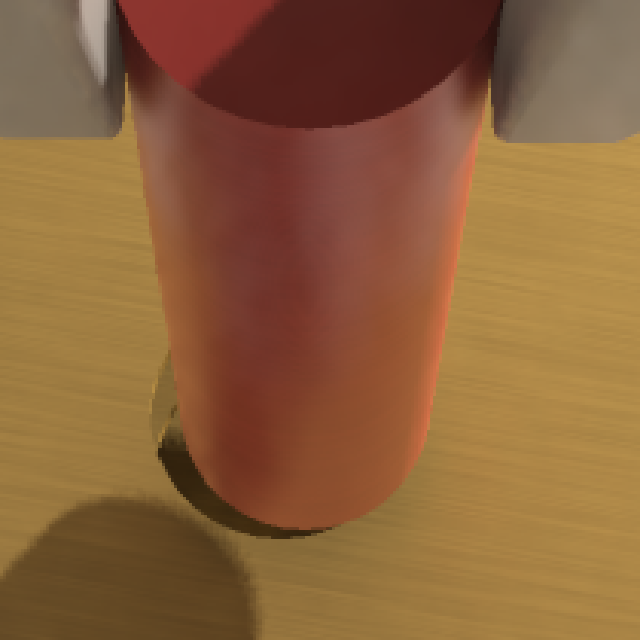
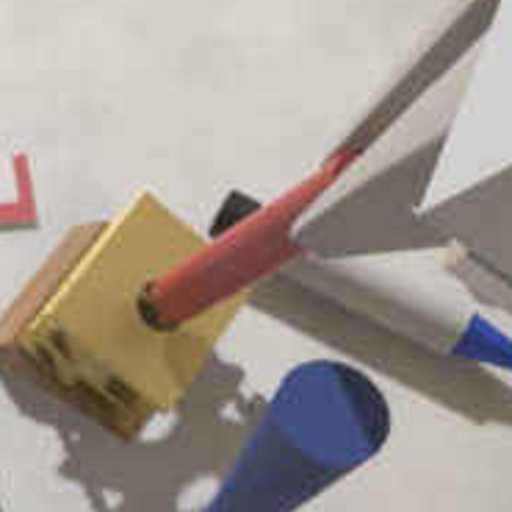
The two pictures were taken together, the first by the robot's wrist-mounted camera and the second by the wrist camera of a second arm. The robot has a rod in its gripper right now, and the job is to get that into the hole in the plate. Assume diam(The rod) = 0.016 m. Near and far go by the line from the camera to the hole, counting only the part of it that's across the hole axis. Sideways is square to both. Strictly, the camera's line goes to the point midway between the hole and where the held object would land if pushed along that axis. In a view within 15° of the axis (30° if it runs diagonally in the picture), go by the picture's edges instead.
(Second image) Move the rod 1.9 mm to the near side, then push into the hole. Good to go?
Not yet. Tilt the rod's rear end 3° toward the top of the picture, pivoting on its leading end. Then make that move, and push it straight in.
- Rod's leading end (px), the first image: (304, 407)
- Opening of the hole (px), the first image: (280, 412)
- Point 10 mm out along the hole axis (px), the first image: (282, 372)
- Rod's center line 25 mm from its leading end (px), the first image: (305, 313)
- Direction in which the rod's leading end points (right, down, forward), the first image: [0.00, 0.25, 0.97]
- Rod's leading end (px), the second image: (176, 297)
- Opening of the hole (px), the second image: (162, 306)
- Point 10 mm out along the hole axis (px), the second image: (177, 295)
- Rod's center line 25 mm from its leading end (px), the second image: (219, 271)
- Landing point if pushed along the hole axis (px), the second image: (167, 304)
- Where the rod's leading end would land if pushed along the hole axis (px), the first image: (302, 430)
